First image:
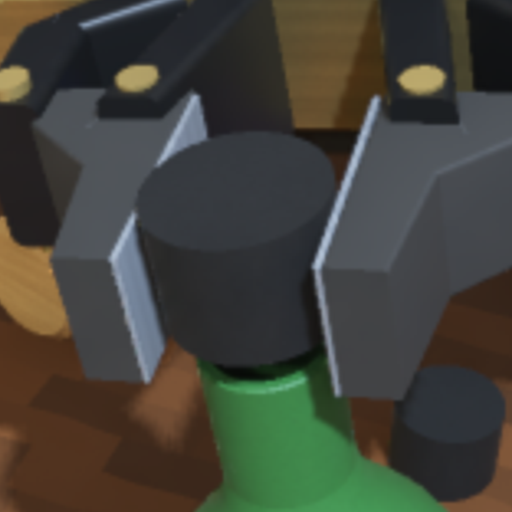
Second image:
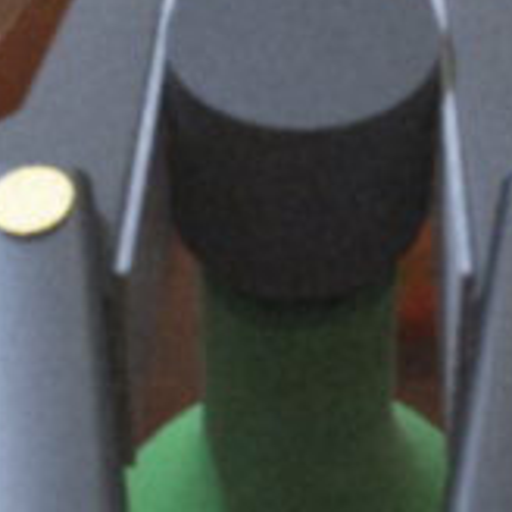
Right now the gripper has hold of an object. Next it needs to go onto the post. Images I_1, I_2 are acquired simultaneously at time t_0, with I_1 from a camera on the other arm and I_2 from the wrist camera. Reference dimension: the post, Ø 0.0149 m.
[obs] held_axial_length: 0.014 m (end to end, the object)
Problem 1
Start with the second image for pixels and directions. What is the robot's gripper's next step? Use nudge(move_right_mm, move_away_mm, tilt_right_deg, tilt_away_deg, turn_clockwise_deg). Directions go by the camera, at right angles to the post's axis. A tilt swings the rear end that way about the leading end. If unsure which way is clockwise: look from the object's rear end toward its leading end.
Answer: nudge(0.0, -0.1, 0, 0, 0)
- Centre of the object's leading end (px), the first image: [258, 304]
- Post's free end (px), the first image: [266, 341]
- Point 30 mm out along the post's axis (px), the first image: [215, 94]
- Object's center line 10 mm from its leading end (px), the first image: [242, 225]
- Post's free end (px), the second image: [300, 244]
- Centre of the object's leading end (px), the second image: [300, 191]
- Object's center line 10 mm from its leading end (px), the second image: [302, 79]
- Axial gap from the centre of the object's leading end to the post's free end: 0.005 m
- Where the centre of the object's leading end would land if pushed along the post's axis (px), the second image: [299, 243]
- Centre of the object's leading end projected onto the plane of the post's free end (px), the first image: [266, 341]
